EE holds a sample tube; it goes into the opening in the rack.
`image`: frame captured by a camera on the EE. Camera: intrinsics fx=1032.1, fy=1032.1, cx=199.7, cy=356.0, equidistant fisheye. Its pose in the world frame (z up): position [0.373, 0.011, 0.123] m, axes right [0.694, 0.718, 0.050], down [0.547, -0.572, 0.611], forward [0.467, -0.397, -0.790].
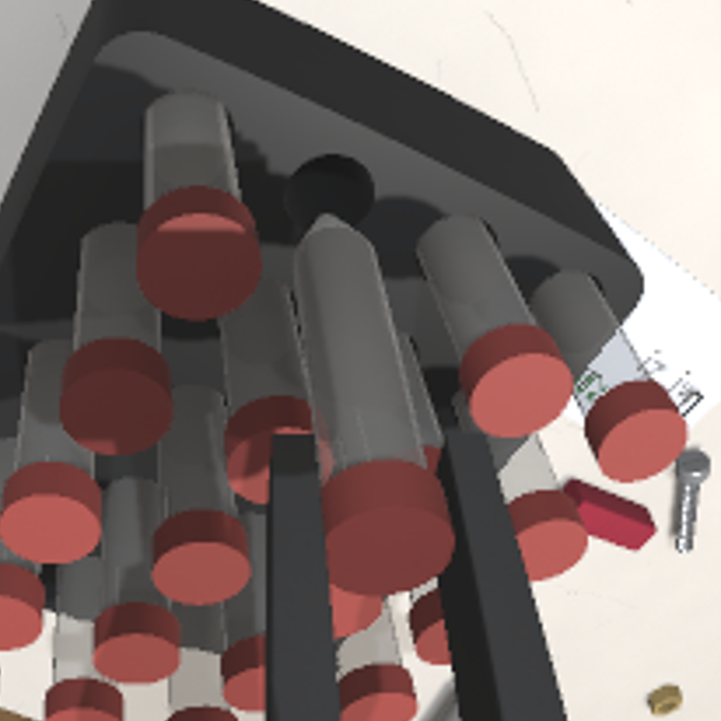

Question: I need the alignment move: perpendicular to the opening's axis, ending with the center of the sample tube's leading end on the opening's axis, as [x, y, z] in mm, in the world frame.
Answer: [-2.8, 3.5, 0.0]

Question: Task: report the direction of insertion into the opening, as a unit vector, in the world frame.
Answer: [0.00, 0.00, -1.00]

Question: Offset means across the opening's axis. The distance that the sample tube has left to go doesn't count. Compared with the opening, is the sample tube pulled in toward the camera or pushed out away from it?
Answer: Pushed out

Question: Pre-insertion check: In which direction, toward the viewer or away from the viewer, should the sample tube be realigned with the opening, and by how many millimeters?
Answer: Toward the viewer, 4 mm

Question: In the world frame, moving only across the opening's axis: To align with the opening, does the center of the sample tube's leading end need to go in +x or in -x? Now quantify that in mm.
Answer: -x, 3 mm

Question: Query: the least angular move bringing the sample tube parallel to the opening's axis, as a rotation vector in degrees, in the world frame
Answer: [-3, 1, 0]

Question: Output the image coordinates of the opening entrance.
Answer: (329, 195)

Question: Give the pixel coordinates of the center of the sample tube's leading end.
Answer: (326, 222)

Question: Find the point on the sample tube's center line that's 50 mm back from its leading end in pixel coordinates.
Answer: (362, 412)

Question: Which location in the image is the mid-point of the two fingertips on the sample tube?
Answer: (372, 475)

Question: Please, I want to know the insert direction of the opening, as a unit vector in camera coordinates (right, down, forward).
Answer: [-0.05, -0.61, 0.79]

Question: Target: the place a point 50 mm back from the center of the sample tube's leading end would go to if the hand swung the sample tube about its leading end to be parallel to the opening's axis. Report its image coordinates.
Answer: (379, 406)

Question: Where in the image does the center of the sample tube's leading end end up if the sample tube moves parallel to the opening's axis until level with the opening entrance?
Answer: (324, 217)
